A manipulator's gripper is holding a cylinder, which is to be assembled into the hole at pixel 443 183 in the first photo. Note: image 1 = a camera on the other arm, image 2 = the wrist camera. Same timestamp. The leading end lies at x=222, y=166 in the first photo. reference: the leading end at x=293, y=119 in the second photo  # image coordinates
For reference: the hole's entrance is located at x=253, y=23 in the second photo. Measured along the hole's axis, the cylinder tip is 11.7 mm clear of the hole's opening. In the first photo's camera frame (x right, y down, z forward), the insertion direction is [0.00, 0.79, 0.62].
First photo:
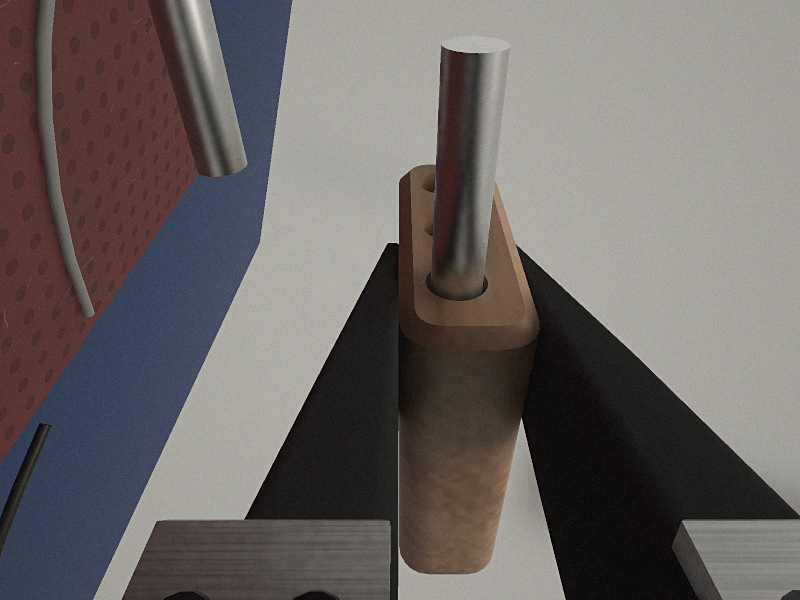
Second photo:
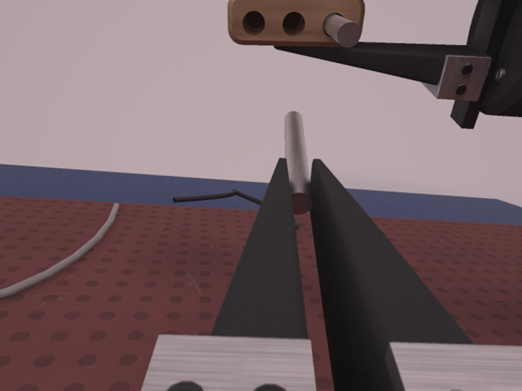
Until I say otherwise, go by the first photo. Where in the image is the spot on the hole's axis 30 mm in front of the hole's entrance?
x=451, y=15

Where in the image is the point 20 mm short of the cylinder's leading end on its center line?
x=186, y=28

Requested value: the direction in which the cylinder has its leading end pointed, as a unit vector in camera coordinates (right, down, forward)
[0.05, 0.80, 0.60]

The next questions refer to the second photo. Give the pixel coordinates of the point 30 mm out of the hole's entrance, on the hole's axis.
x=250, y=31

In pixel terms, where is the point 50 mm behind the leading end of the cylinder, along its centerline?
x=297, y=178

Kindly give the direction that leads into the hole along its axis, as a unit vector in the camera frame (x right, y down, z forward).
[0.02, -0.51, 0.86]

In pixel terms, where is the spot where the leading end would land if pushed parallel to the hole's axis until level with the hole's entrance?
x=292, y=111

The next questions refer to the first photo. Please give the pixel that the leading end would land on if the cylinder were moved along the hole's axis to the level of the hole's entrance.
x=236, y=230

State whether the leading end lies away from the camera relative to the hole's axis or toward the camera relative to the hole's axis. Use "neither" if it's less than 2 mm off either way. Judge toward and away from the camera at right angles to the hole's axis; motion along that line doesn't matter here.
toward

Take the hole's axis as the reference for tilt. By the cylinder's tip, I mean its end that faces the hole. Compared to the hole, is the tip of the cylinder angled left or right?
Right.

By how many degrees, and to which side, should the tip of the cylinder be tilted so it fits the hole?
3° to the left

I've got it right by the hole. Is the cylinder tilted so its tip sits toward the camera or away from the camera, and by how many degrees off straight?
Tip toward the camera, 2°

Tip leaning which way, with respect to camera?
Toward the camera.
